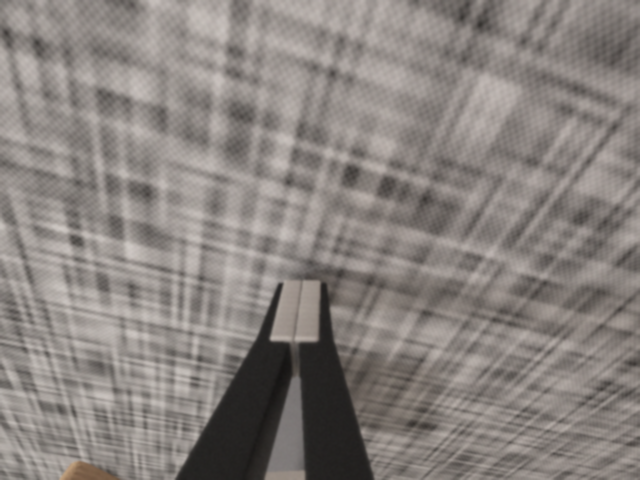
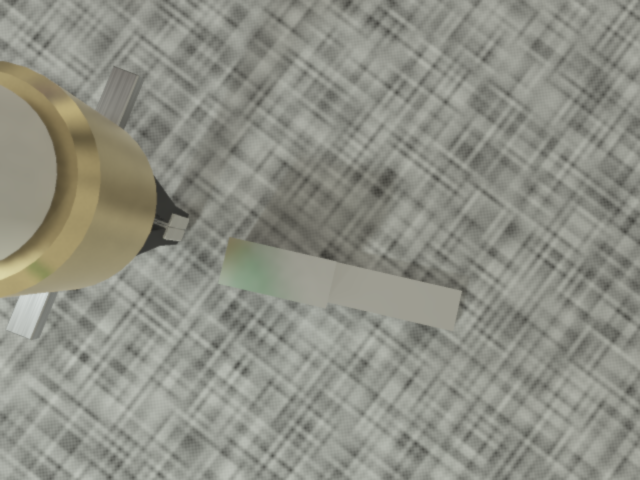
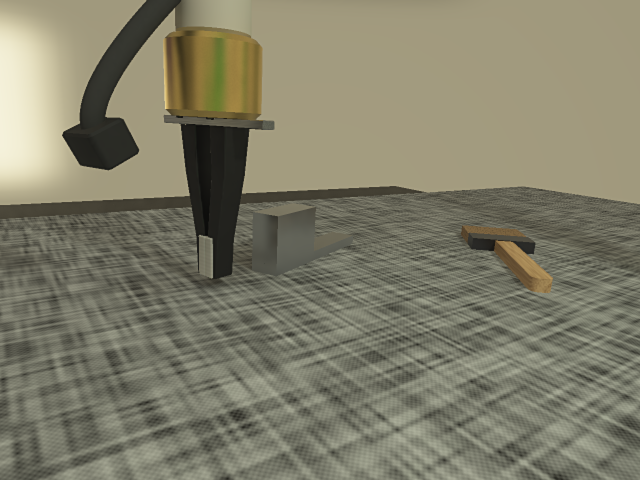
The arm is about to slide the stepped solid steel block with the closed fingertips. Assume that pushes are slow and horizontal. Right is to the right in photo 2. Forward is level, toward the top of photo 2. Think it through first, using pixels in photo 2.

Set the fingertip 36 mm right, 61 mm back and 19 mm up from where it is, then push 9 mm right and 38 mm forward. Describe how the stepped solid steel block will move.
Center of mass: [304, 276]
Path: [219, 326] to [235, 262]
Looking along the push, its line passes 42 mm left of the center of mass.
Pushing on the left turns it clockwise.
Answer: It slides, and turns clockwise by about 20° (seen from above).
